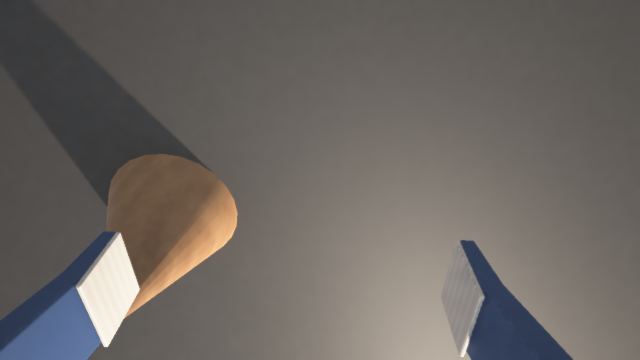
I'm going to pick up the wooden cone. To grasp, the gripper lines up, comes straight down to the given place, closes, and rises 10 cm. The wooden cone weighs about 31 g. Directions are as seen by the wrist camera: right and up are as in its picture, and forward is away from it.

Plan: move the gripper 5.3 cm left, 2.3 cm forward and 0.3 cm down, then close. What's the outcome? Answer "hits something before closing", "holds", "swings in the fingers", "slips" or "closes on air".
holds

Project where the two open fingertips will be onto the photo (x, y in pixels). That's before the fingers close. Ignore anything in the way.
[12, 255] and [271, 262]

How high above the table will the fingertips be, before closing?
3.7 cm

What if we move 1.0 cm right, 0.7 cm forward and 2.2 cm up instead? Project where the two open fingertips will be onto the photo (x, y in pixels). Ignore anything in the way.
[173, 185] and [471, 192]

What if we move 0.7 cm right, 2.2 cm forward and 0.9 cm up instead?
[182, 223] and [445, 230]
